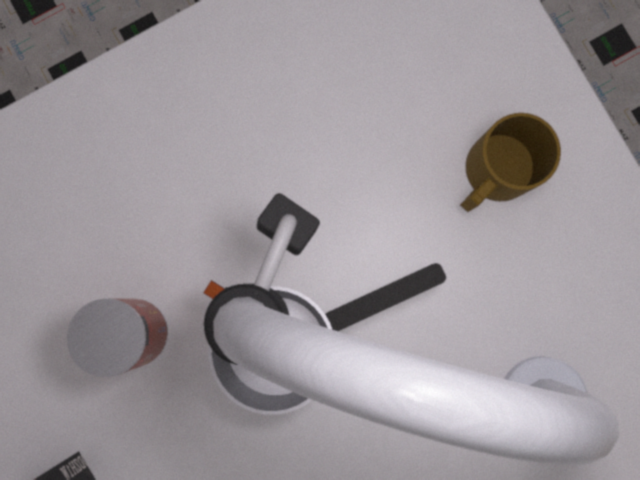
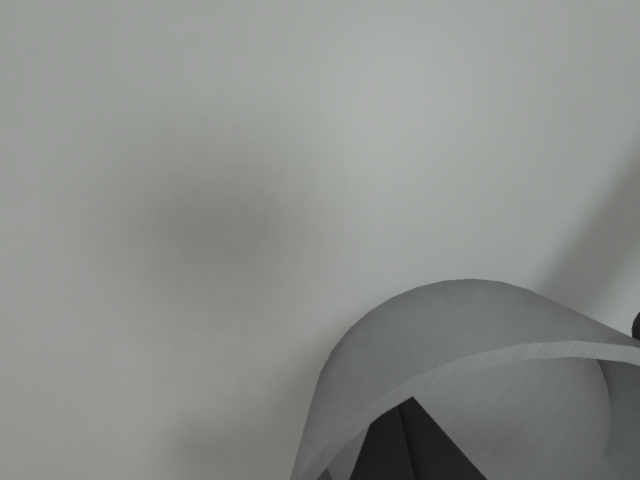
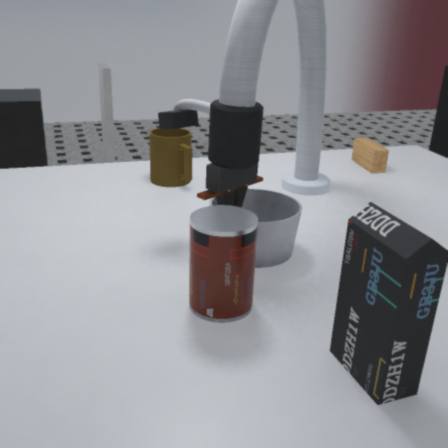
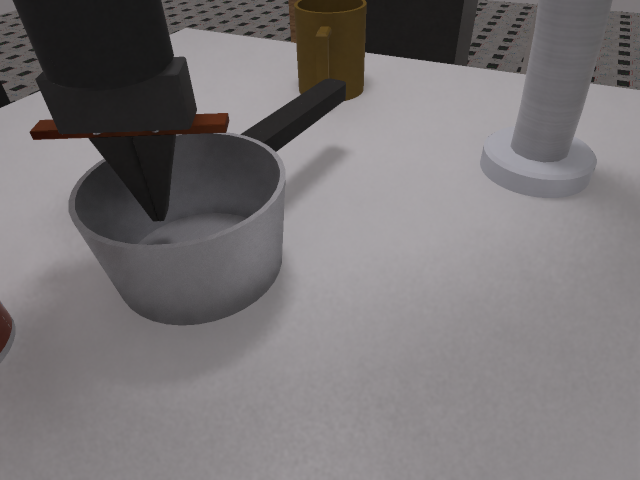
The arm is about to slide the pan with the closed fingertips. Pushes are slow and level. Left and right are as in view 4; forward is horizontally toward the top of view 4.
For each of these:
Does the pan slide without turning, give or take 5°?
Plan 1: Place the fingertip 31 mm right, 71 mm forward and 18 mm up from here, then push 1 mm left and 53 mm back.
Yes.
